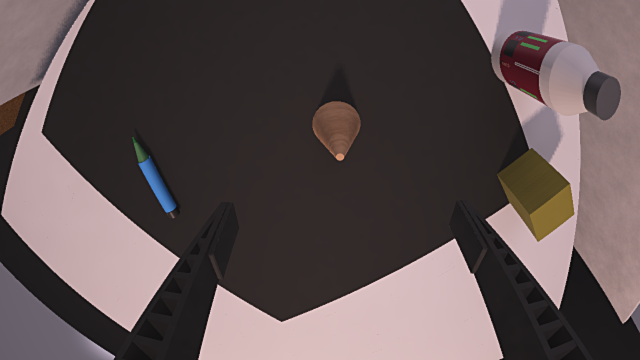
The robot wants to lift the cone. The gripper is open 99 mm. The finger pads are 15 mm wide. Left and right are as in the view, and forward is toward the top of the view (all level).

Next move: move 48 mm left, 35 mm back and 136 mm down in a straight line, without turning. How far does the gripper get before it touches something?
About 120 mm
